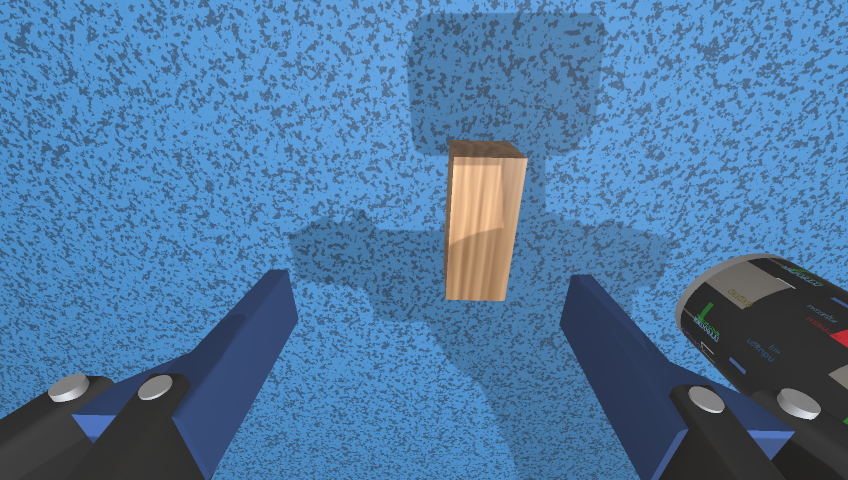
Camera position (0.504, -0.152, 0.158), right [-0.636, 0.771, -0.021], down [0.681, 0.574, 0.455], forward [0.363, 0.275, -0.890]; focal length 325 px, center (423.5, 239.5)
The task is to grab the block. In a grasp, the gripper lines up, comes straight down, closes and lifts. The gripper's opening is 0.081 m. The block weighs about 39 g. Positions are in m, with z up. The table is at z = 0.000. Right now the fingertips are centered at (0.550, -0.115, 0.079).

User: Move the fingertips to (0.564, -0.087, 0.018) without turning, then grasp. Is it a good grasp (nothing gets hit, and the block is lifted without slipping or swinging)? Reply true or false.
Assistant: true
